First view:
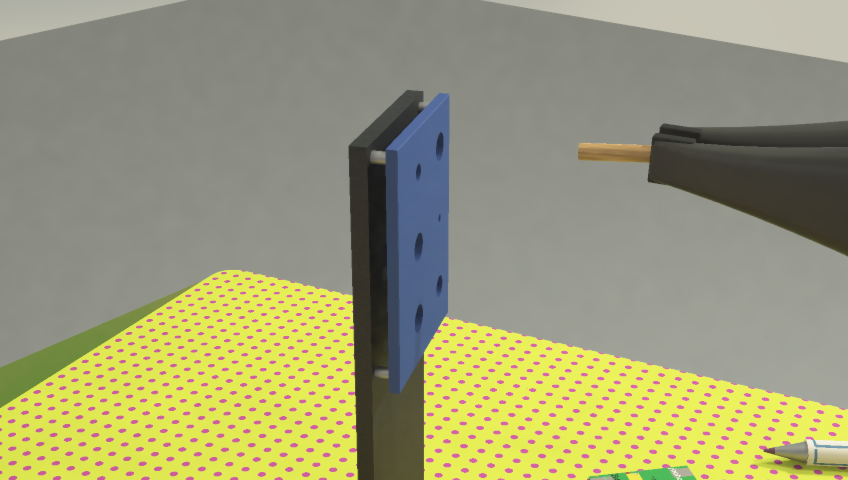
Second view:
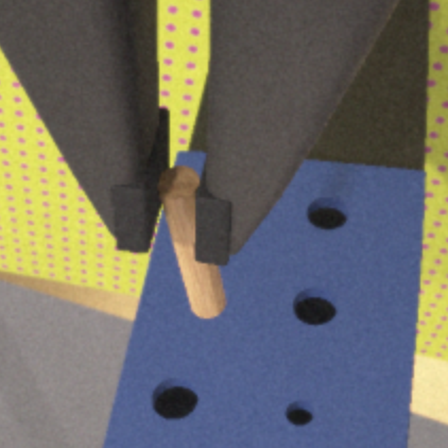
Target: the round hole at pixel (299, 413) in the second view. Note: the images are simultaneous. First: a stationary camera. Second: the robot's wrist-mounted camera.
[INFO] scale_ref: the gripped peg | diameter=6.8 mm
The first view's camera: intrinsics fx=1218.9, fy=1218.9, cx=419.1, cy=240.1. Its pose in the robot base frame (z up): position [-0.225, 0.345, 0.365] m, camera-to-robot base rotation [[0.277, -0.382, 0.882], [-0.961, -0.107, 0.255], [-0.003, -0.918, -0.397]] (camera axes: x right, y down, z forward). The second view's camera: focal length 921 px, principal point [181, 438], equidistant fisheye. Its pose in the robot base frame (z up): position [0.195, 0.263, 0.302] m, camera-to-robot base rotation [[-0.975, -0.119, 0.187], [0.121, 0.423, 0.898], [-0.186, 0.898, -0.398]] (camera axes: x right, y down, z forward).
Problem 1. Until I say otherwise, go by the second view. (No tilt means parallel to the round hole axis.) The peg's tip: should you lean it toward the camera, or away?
toward
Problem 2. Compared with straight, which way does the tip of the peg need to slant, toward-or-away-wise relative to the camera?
Toward the camera
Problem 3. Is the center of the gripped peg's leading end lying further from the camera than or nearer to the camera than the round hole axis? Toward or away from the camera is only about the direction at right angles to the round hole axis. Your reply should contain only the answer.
nearer
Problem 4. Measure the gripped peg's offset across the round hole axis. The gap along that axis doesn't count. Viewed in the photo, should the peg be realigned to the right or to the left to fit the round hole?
Right
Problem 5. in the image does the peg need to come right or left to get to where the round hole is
right
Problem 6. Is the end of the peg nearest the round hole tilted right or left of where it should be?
right
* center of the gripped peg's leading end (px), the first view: [579, 151]
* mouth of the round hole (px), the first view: [418, 172]
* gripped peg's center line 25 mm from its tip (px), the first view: [644, 153]
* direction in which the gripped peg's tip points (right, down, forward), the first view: [-0.97, -0.05, 0.25]
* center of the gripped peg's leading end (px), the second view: [208, 302]
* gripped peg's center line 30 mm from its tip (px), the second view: [185, 209]
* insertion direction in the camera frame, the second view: [0.12, 0.42, 0.90]
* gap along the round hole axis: 60.8 mm
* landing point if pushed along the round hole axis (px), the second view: [231, 437]
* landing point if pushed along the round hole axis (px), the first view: [429, 138]
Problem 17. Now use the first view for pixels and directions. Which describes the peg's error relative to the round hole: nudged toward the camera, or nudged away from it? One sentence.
It's nudged away from the camera.
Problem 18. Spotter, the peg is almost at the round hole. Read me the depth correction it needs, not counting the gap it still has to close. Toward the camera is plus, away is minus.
+12.0 mm
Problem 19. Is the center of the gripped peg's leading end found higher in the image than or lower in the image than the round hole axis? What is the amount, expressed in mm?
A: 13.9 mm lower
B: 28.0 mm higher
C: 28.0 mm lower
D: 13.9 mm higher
D
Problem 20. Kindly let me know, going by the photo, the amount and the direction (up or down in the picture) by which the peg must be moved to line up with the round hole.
Down, 13.9 mm
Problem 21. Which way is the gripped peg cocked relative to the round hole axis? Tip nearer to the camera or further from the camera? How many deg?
0°
